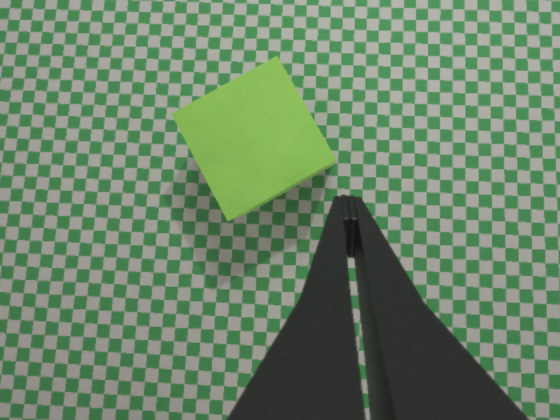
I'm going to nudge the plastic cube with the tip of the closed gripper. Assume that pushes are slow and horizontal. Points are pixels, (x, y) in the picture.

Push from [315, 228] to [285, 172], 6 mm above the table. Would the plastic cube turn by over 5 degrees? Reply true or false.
false
